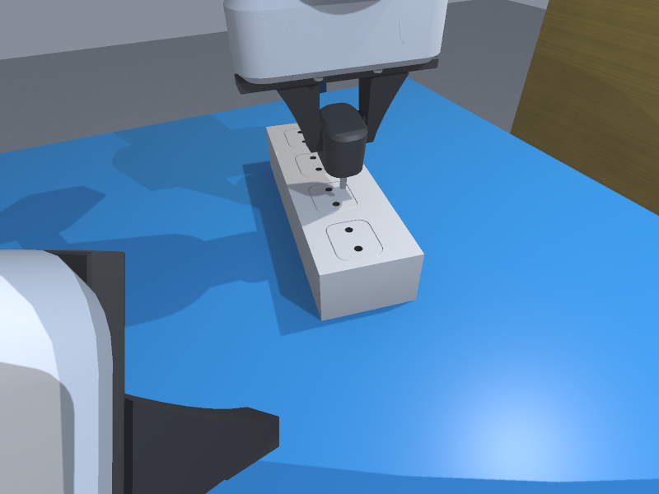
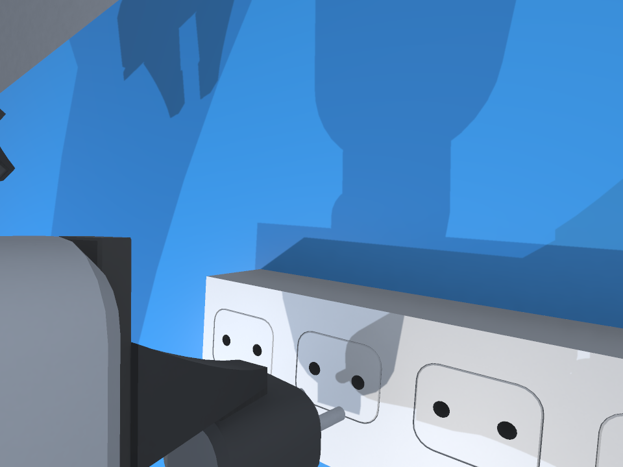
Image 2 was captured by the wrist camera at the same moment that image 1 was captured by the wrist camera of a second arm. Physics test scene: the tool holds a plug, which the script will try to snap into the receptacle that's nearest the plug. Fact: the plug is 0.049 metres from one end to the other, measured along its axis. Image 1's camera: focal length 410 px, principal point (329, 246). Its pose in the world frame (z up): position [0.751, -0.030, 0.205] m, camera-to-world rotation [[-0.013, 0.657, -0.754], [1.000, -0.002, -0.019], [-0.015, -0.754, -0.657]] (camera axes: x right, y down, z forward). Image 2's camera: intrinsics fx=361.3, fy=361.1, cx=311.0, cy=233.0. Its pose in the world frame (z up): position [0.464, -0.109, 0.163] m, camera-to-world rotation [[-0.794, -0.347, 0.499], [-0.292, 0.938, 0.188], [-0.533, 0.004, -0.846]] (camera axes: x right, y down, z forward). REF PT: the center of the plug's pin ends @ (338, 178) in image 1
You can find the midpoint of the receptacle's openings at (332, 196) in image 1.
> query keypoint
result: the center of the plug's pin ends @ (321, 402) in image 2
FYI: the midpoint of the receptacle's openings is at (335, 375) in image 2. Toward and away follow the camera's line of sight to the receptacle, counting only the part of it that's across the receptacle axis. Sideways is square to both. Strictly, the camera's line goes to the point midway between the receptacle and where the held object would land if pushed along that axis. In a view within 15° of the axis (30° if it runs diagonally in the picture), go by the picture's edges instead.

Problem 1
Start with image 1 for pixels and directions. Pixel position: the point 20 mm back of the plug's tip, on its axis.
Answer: (339, 156)
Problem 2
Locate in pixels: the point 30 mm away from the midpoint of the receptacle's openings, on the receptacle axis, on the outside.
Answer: (331, 158)
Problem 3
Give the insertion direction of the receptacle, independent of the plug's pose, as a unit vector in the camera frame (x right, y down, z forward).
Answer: [0.01, 0.75, 0.66]
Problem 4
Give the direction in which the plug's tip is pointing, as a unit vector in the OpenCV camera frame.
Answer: [-0.04, 0.58, 0.81]
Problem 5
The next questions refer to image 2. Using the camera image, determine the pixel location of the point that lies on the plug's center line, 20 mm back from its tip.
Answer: (276, 421)
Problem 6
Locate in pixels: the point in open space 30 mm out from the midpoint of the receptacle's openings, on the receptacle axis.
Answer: (289, 407)
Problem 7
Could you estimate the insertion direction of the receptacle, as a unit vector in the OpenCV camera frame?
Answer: [0.53, 0.00, 0.85]
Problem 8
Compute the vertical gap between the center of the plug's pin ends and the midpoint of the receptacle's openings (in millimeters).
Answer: 13.3
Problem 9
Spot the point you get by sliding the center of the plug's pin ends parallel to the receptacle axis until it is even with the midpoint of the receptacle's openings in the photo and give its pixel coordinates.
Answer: (338, 388)
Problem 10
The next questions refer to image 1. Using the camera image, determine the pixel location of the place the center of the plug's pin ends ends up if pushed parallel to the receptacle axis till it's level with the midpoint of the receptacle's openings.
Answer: (338, 194)
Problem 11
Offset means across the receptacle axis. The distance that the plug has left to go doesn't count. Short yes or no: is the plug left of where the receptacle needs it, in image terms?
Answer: No
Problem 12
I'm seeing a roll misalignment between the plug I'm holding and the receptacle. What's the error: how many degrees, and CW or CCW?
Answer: 3° CCW
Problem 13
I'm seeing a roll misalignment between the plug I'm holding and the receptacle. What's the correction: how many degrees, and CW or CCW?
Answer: 3° CW
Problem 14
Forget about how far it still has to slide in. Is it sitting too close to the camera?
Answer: No
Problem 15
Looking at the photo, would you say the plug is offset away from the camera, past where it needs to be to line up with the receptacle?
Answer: Yes
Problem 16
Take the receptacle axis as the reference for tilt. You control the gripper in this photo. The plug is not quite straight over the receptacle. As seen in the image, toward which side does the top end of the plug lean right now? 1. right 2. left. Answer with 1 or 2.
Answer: 1
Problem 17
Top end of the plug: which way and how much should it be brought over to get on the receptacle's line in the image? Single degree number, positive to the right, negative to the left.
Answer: -3°
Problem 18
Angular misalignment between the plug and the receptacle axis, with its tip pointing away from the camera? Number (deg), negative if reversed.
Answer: 14
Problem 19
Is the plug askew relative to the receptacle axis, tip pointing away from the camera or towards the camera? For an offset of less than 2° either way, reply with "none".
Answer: away
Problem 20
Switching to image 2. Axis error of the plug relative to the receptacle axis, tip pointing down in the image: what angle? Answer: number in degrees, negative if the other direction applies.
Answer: 10
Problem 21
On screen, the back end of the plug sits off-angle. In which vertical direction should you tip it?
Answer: Down
